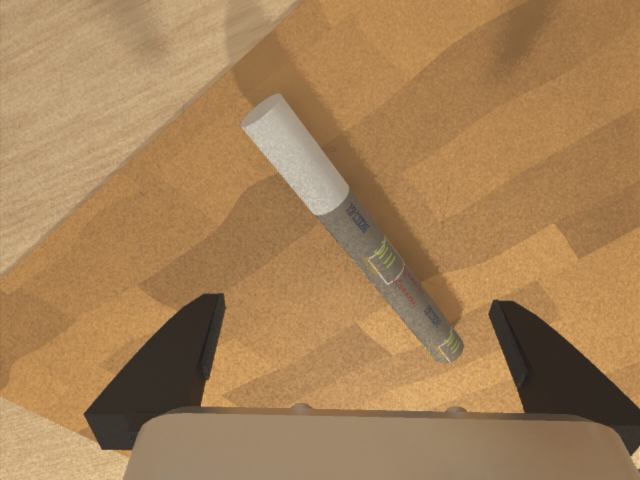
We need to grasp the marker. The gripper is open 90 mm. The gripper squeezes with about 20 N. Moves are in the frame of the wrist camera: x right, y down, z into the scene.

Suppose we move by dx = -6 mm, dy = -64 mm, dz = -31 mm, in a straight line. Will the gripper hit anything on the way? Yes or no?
No

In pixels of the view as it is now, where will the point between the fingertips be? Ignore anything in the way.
(343, 84)

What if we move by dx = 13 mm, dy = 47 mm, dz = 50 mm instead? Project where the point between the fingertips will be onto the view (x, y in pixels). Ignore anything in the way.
(378, 392)
